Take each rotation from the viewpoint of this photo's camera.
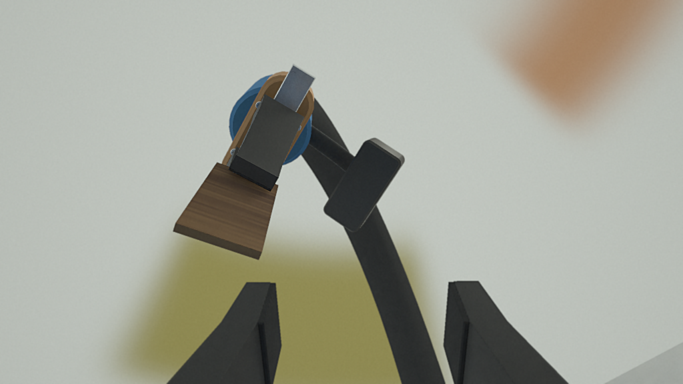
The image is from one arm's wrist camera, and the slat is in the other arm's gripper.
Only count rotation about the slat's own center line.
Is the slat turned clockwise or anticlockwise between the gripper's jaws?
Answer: anticlockwise
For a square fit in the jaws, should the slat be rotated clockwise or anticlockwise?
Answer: clockwise
